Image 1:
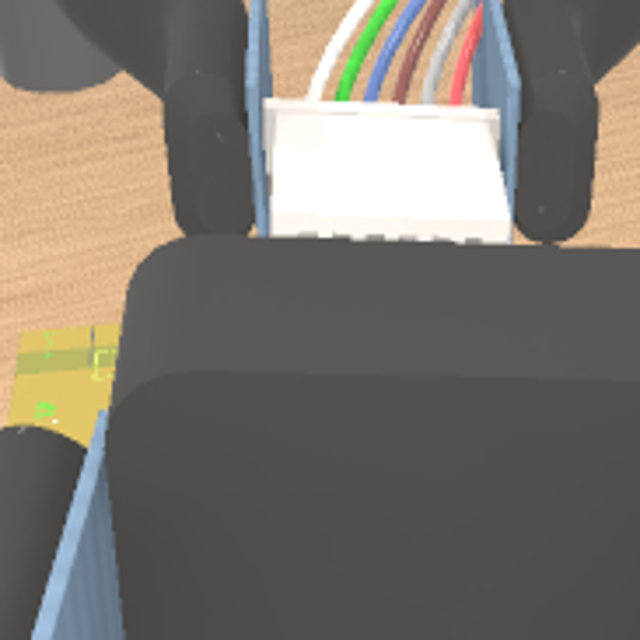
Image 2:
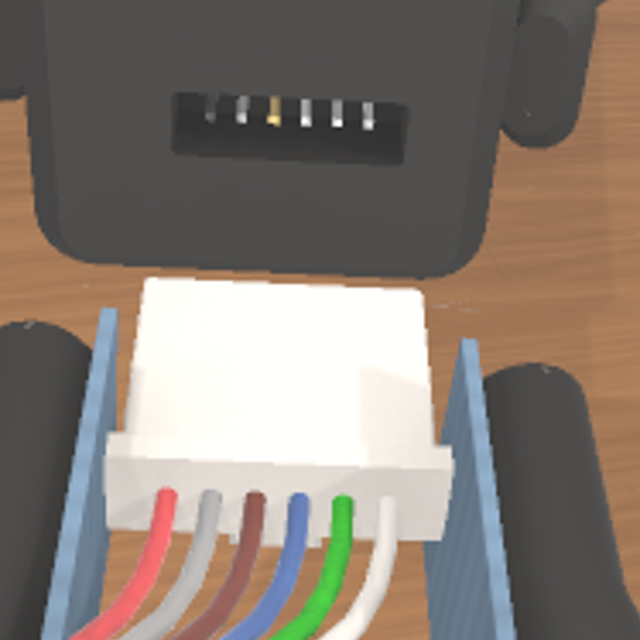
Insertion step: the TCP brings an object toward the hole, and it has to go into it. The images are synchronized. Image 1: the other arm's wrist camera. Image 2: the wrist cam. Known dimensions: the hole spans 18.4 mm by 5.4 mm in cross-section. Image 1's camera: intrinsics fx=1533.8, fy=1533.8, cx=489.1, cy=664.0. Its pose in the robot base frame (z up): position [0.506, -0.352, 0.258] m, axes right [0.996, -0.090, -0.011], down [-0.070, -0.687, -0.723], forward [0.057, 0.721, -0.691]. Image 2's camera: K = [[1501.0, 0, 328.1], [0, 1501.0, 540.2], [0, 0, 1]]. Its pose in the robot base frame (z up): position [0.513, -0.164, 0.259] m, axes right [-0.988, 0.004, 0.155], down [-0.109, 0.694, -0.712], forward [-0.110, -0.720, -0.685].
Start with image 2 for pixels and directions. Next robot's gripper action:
It's lined up and straight, so push it straight in.
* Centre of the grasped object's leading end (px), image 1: (391, 243)
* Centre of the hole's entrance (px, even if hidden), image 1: (406, 435)
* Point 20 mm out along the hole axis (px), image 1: (392, 276)
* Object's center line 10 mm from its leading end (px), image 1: (386, 181)
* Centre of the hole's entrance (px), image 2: (289, 130)
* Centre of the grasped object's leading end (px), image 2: (282, 313)
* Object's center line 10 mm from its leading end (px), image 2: (280, 408)
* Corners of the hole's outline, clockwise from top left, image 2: (170, 91), (410, 104), (403, 166), (171, 155)
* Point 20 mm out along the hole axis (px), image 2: (285, 273)
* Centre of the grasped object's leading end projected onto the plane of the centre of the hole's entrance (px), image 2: (288, 129)
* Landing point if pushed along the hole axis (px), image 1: (408, 435)
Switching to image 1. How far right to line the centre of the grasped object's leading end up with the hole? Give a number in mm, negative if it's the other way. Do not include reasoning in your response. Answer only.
-0.1
